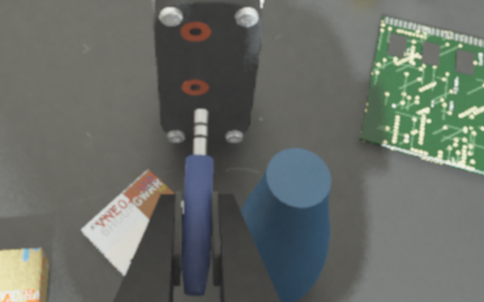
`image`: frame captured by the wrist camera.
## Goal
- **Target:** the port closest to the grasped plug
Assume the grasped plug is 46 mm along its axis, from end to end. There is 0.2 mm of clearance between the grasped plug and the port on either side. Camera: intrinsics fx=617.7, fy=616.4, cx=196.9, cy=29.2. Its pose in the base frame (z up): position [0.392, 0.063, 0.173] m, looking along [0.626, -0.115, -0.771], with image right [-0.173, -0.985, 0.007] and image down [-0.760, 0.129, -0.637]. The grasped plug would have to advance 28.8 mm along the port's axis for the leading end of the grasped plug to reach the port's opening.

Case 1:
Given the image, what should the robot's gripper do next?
Swing the grasped plug's back end 2.2 deg to the right and 4.4 deg nearer to the camera, pivoting on its tip. Shift the grasped plug 2 mm to the left and 2 mm further from the camera. Then slide it straight in.

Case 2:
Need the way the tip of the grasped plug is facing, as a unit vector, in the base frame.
[0.97, -0.21, 0.08]

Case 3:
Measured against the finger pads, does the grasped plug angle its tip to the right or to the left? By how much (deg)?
2.2 deg right

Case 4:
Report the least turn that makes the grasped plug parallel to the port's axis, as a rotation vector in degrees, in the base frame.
[1, 4, 2]

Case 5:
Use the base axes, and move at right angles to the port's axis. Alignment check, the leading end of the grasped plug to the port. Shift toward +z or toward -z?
-z

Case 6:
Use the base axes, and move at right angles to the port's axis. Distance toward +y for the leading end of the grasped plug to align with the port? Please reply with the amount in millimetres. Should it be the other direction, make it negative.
2

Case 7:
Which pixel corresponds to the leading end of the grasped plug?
(201, 110)

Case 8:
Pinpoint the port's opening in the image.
(195, 31)

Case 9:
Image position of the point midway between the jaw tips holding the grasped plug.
(196, 205)

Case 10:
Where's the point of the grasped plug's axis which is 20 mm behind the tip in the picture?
(198, 182)

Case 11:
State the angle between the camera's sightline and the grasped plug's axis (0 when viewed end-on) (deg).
62.4

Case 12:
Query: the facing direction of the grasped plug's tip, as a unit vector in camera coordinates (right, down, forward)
[0.04, -0.82, 0.57]

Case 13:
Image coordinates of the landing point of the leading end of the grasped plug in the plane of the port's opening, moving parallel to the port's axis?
(201, 27)

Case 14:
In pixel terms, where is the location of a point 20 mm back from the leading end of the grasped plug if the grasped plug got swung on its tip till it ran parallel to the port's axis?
(201, 180)
